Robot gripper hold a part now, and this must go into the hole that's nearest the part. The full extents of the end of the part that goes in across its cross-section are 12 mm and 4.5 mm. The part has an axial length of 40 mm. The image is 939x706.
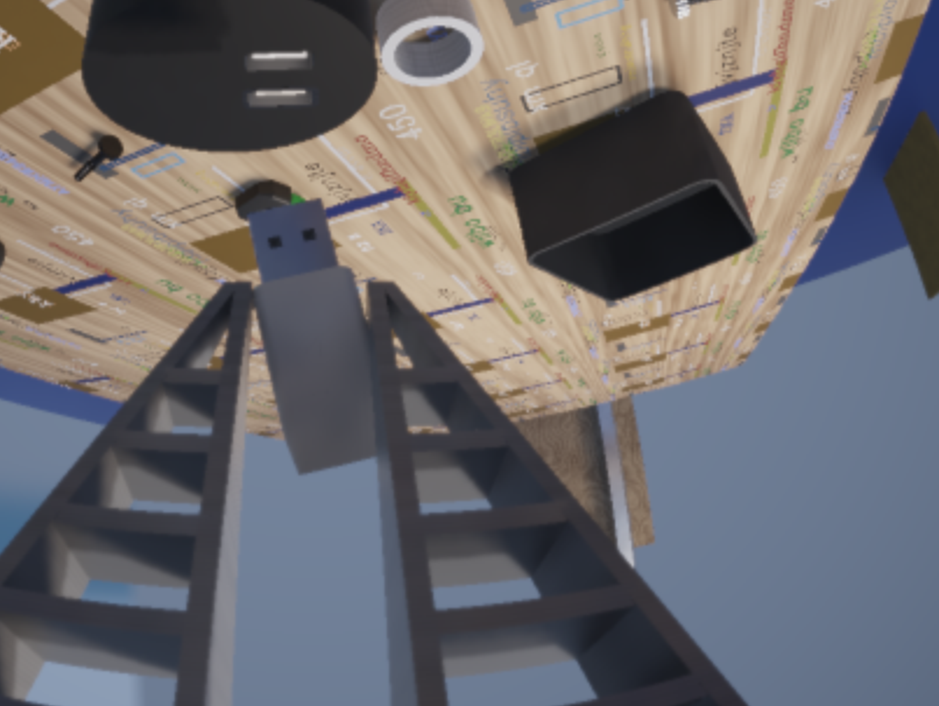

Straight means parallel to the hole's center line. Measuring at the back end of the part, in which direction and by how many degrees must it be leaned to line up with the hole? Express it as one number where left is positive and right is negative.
+10°
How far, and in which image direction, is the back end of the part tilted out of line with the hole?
10° to the right
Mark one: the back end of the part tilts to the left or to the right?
right
